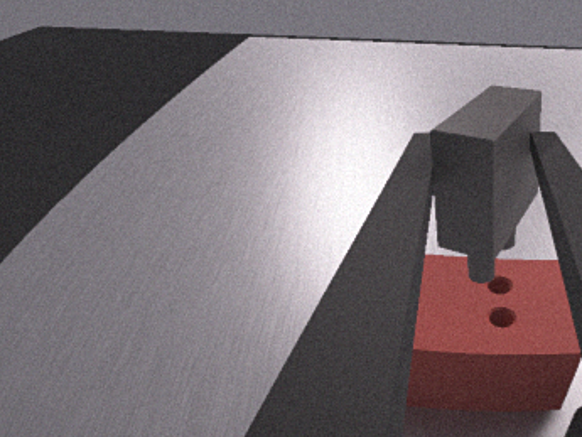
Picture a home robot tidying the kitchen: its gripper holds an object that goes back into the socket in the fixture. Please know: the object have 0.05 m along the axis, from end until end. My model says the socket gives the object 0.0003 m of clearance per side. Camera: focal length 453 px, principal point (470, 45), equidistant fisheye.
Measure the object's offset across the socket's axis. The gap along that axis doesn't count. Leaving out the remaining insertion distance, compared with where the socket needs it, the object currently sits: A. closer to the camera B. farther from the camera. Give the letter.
A

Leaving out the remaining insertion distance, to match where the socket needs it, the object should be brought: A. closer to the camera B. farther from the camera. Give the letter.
B

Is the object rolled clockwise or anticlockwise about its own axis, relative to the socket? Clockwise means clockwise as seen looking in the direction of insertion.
clockwise

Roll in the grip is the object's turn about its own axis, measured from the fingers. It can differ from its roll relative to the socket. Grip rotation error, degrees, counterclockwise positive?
-25°

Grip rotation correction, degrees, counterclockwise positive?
+25°

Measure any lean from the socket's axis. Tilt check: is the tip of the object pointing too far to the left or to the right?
right

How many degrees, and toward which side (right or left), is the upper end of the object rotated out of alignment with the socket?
6° to the left

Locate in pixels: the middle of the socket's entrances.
(500, 300)

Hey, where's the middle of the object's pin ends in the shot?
(492, 259)

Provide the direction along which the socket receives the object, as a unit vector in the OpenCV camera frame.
[-0.08, 0.97, 0.22]

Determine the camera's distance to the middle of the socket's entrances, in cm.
16.8 cm

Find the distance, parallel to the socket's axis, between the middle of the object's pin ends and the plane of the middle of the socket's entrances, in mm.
27 mm

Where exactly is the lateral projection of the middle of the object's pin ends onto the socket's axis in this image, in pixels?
(510, 242)

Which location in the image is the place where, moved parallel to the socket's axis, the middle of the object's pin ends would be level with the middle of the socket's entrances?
(484, 317)
